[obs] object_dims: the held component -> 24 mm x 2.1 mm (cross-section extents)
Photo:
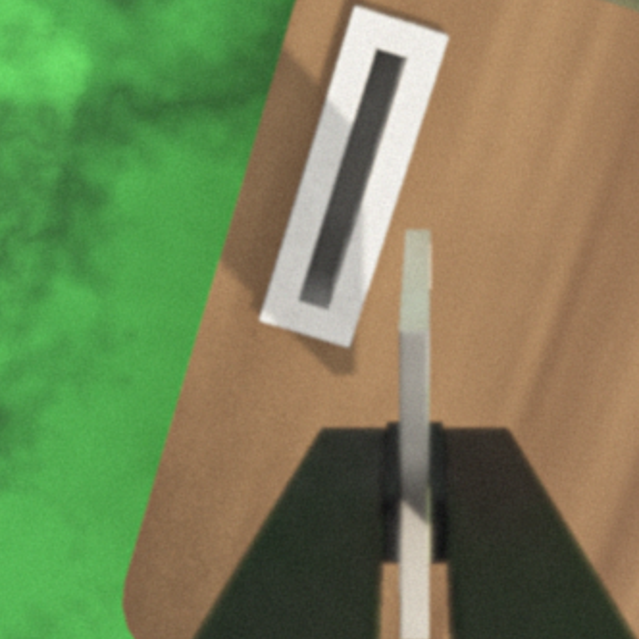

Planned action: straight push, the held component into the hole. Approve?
Not yet. Turn the held component 18° clockwise, as seen from its back end. Move the held component 6.1 mm left and 14.6 mm up in the image. Then push it straight in.
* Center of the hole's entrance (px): (351, 181)
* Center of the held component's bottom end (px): (417, 359)
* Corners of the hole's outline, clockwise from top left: (375, 47), (408, 57), (328, 310), (297, 301)
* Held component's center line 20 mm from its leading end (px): (415, 434)
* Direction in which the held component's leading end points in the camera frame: [0.01, -0.26, 0.97]
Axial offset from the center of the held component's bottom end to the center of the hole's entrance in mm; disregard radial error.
Unclear when looking along the axis: probably 5 to 23 mm. A side view would help.
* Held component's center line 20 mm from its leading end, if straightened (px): (418, 435)
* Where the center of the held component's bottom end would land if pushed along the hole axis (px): (417, 333)
